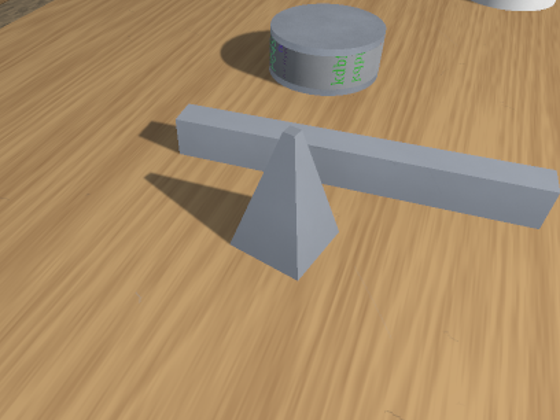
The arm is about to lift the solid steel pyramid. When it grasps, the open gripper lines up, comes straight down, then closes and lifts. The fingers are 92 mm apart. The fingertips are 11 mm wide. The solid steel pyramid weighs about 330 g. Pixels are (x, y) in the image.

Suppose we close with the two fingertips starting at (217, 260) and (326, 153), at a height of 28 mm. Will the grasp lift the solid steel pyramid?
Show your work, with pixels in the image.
Way in: clear.
The fingers overlap it by 37 mm from their tips.
Width at the pads: 25 mm
Once gripped, the pads press on it about 15° from head-on.
Weight: about 330 g
Center of mass: (286, 211), 2 mm horizontally from the middle of where it's gripped
The pads can hold that.
Answer: Yes
